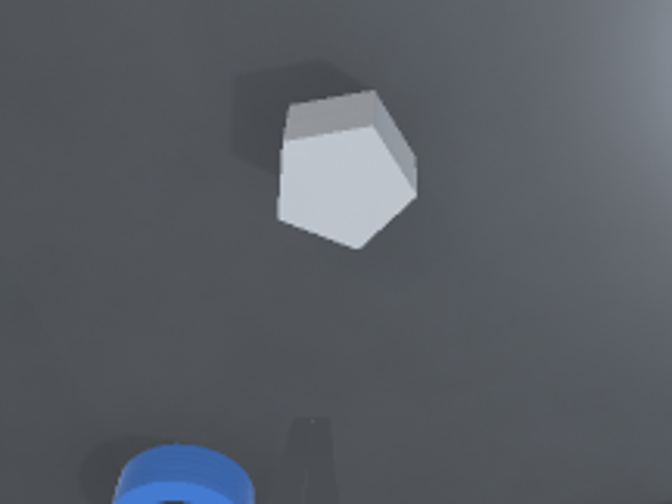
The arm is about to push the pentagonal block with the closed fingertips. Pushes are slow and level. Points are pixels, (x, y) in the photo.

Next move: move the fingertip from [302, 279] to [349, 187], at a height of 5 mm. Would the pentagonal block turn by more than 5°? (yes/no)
yes

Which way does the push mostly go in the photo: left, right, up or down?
up
